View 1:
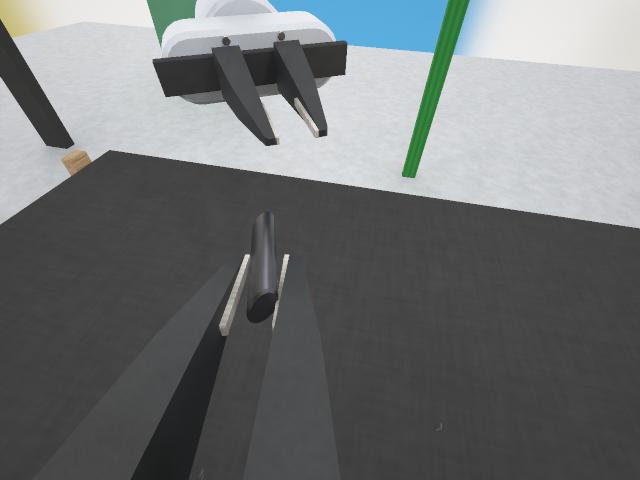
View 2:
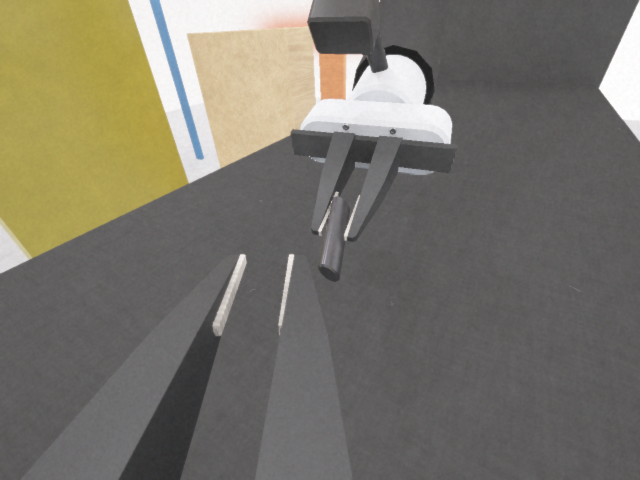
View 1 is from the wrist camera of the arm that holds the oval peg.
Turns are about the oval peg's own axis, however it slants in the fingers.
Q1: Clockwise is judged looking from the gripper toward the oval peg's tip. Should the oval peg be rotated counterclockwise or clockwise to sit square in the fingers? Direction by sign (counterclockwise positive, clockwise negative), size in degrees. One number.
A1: 29

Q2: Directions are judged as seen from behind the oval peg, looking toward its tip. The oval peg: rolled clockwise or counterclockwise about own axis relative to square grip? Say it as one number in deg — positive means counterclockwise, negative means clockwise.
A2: -29

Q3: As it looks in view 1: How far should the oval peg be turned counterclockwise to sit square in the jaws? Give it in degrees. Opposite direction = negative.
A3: 29

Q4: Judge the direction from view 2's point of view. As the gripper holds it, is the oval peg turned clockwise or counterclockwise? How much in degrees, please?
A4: counterclockwise, 29°
